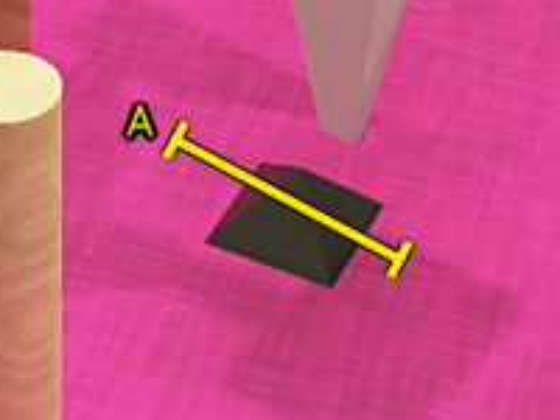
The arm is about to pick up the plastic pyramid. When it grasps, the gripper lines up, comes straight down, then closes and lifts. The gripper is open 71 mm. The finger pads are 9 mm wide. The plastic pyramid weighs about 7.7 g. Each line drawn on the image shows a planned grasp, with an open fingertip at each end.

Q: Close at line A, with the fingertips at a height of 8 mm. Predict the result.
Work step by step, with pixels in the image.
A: Open fingertips: (175, 139) and (399, 259)
Way in: clear.
The fingers overlap it by 11 mm from their tips.
They meet a corner or a slope.
That's too steep for friction to hold.
Answer: It slips out of the fingers as they lift.
